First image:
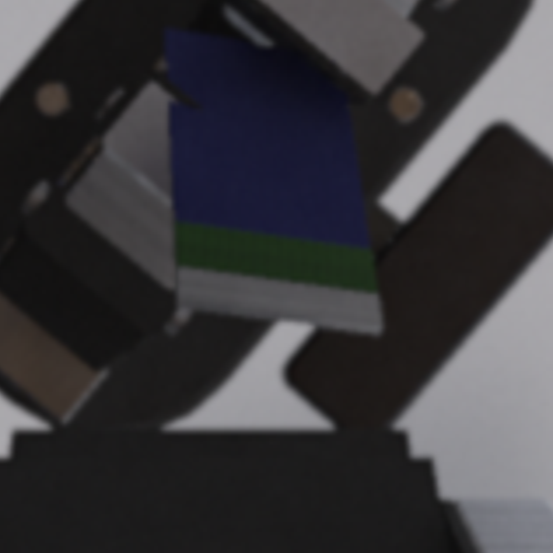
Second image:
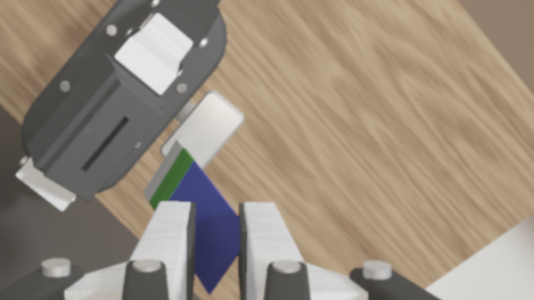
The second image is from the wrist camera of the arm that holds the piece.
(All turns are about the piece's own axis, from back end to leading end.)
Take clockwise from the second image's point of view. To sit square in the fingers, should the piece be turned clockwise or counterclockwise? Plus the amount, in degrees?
Counterclockwise, 36°
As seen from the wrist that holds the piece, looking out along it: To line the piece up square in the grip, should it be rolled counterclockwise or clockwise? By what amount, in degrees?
Counterclockwise, 36°
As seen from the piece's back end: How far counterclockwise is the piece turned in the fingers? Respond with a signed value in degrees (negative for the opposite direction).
-36
